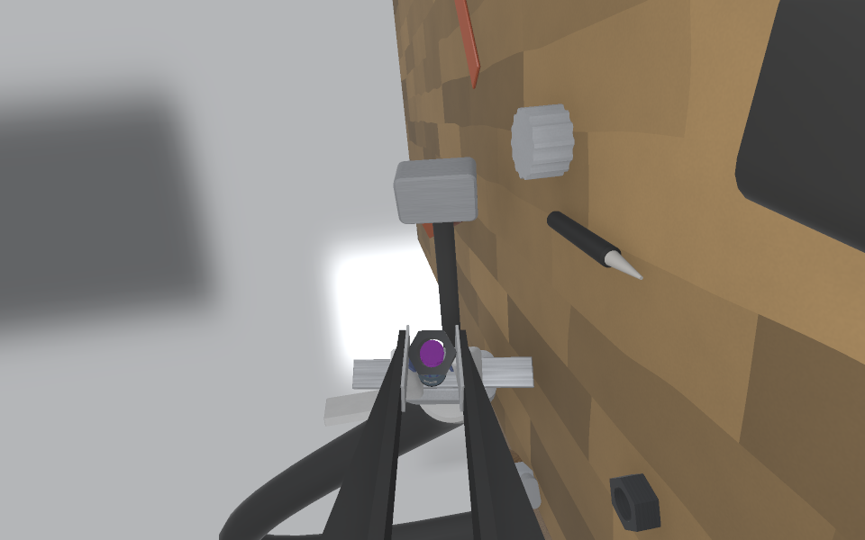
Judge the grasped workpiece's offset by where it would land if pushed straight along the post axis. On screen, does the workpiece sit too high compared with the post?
No

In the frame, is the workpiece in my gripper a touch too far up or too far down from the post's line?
down

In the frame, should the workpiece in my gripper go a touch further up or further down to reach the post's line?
up

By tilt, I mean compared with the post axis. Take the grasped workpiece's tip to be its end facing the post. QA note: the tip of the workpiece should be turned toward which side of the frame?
Left

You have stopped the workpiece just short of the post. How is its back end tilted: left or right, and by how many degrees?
Left, 6°

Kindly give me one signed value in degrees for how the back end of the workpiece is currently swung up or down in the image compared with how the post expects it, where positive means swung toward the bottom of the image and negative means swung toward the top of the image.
+6°

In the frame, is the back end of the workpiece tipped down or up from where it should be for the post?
down

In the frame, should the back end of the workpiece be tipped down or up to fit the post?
up

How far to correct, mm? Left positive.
0.8 mm
